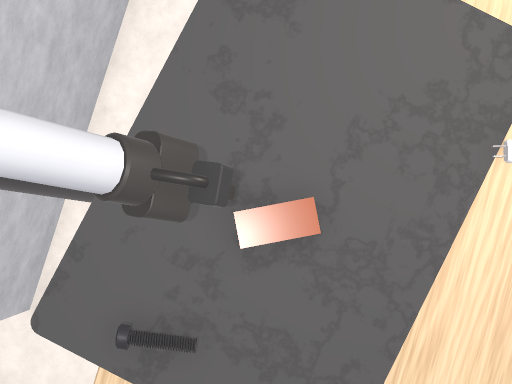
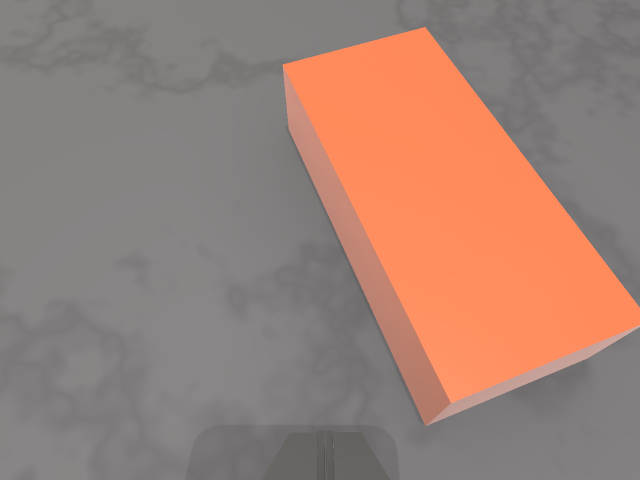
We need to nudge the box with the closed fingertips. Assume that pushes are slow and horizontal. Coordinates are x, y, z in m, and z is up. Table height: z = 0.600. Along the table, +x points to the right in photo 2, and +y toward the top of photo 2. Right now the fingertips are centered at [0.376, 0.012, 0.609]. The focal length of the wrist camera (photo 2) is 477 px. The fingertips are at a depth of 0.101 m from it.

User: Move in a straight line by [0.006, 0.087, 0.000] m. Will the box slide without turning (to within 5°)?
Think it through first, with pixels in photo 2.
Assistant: The push goes from [325, 455] to [344, 139].
In photo 2, it goes mostly up.
The center of mass is at [425, 201]. Projected to the push's height, it's at [422, 211].
The push's line passes left of the center of mass.
Pushing up, left of the center of mass, turns it clockwise.
Answer: No.
